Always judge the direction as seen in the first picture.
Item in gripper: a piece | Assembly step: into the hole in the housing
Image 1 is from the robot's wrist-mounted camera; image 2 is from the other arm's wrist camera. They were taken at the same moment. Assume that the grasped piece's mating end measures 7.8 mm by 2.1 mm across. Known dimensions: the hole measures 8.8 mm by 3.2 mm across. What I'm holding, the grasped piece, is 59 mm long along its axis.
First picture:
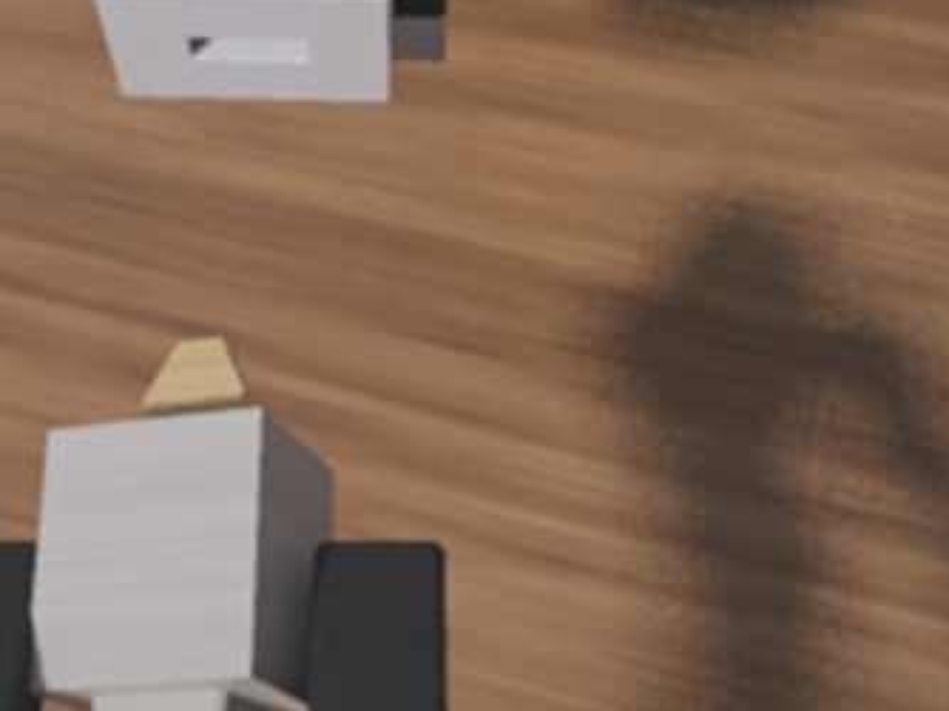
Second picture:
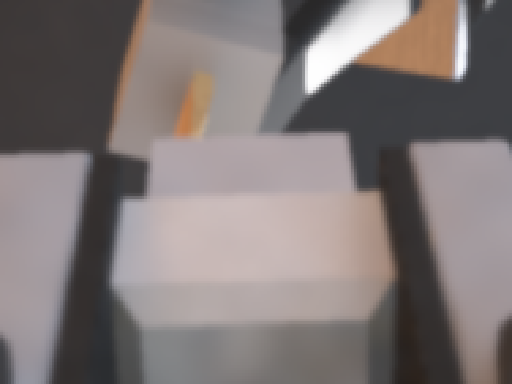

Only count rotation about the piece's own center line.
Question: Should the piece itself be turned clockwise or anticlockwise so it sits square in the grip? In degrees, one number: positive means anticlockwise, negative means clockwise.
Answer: -18

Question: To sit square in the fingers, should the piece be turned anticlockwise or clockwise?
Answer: clockwise
